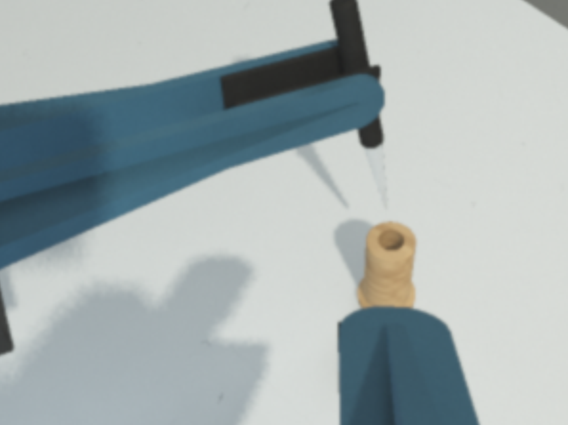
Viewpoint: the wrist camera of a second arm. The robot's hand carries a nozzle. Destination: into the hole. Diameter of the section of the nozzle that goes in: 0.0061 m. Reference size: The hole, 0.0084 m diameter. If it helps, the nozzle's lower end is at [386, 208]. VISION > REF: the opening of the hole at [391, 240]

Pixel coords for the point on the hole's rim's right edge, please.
[404, 241]

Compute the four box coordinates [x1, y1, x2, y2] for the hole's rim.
[378, 229, 404, 251]

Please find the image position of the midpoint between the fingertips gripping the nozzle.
[370, 77]

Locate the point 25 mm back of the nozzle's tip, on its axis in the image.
[374, 150]

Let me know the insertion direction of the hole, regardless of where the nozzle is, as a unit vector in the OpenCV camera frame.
[-0.07, 0.64, 0.76]

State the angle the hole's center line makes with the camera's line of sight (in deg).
37.8

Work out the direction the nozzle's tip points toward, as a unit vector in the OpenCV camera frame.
[0.13, 0.70, 0.70]

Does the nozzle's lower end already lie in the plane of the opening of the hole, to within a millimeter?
No

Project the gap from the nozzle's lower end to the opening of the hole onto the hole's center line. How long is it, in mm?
4.2 mm

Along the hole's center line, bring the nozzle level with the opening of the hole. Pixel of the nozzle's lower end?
[385, 216]

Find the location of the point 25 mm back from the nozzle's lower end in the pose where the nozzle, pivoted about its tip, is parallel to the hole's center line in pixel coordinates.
[390, 154]

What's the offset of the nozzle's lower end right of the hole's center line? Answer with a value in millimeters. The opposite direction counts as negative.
-2.4

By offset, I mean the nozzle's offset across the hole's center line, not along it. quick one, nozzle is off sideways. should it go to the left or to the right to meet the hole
to the right

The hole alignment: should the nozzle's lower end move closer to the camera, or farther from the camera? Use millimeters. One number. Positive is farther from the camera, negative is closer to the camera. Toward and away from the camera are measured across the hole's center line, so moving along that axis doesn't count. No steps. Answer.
-9.4

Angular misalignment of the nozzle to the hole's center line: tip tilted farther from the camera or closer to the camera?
Closer

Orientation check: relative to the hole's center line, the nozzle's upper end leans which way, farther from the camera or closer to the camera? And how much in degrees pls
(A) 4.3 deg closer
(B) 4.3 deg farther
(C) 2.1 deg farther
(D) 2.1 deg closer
B

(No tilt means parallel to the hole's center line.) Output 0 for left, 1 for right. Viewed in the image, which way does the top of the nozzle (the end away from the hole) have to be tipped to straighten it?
1

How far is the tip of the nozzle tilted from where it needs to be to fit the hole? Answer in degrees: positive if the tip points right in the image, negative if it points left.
+11.5°
